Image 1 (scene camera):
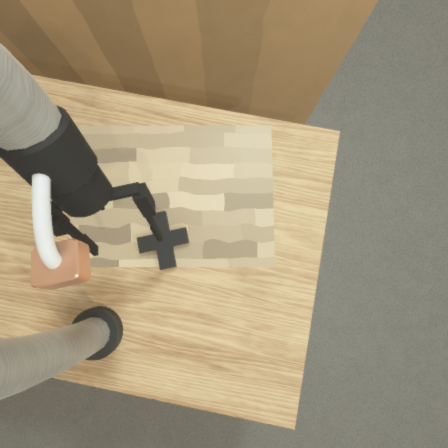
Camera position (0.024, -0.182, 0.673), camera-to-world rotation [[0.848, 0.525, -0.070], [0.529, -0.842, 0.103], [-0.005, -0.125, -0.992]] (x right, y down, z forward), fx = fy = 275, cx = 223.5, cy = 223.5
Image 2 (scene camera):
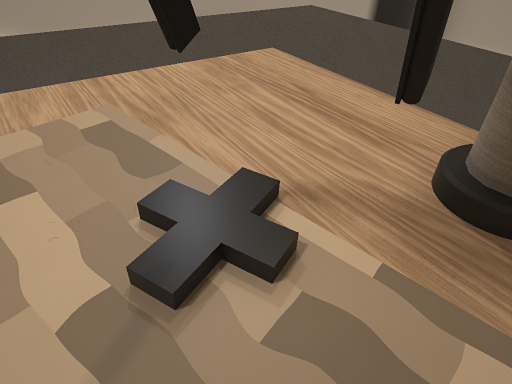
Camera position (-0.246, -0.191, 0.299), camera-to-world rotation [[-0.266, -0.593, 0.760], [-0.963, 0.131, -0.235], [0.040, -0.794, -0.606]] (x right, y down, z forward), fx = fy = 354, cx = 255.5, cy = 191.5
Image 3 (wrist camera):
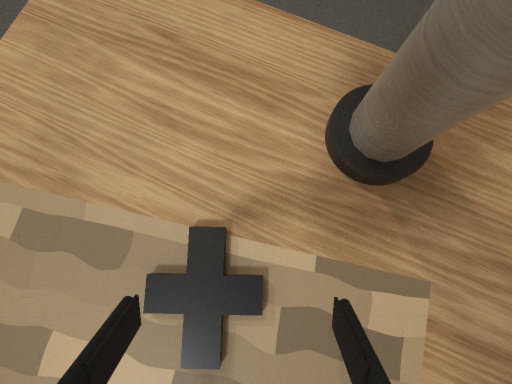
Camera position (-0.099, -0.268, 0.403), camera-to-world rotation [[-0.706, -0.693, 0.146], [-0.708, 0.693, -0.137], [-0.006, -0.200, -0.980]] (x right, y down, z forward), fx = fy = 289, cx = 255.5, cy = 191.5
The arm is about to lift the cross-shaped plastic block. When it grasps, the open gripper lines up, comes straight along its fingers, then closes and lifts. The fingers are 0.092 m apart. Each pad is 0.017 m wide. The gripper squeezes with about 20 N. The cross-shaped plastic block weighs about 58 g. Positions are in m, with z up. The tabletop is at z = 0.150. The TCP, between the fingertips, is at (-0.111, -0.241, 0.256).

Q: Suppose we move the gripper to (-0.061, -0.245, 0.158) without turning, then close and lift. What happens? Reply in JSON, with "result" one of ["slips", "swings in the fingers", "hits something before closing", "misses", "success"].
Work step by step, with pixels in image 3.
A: Open fingertips: (150, 237) and (260, 239)
Their height above the table: 0.008 m
Way in: clear.
The fingers overlap it by 0.009 m from their tips.
Width at the pads: 0.029 m
Once gripped, the pads press on it head-on.
Weight: about 58 g
Center of mass: (205, 293)
The pads can hold that.
Answer: {"result": "success"}

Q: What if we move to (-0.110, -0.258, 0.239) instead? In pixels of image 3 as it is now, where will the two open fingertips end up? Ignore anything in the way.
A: (174, 278) and (344, 280)

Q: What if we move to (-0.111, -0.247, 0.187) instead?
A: (184, 284) and (313, 285)

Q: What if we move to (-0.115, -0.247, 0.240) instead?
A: (164, 299) and (337, 302)

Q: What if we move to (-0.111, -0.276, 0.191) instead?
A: (213, 255) and (342, 256)

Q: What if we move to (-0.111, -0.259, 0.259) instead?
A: (165, 282) and (359, 285)

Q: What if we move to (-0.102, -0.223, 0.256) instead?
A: (97, 322) and (291, 325)

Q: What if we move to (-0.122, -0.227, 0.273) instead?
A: (114, 363) and (339, 367)
